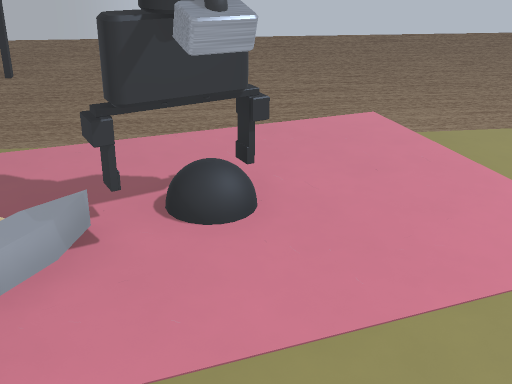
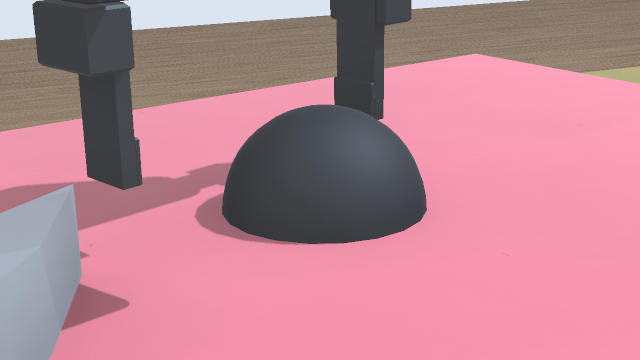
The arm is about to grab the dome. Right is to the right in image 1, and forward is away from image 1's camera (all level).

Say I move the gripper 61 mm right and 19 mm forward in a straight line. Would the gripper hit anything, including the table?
Yes
